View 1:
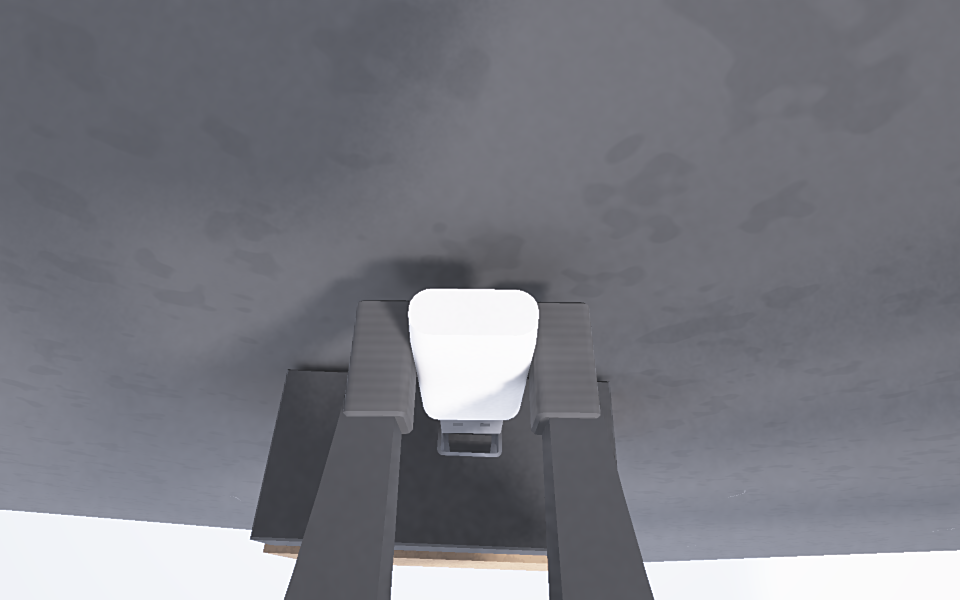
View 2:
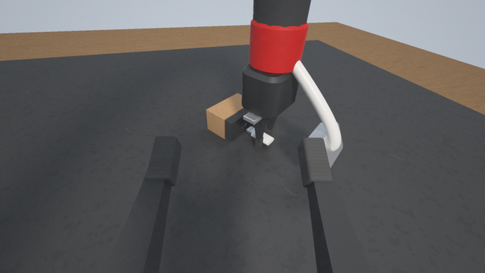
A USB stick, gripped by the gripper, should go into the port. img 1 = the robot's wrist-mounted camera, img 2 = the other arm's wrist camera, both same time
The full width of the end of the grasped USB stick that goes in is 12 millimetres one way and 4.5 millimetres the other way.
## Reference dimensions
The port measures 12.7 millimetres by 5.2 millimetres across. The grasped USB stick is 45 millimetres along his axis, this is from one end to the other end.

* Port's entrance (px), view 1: (469, 440)
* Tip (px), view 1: (471, 422)
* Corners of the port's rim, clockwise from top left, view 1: (441, 428), (498, 430), (498, 453), (440, 451)
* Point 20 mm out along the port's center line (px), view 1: (469, 413)
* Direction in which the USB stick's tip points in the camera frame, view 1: [-0.02, 0.52, 0.85]
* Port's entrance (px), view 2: (243, 125)
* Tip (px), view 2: (248, 128)
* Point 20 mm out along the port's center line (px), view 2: (253, 130)
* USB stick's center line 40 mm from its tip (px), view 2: (268, 140)
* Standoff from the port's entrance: 10.1 mm
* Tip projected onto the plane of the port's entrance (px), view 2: (243, 126)
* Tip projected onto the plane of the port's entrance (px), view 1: (471, 435)
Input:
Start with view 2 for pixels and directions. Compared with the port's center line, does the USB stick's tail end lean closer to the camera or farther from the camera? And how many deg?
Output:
Farther, 1°
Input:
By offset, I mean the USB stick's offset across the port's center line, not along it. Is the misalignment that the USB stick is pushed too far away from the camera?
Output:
Yes
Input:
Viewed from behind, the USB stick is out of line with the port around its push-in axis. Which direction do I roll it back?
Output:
Clockwise
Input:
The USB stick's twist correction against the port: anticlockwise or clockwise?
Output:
The twist correction is clockwise.
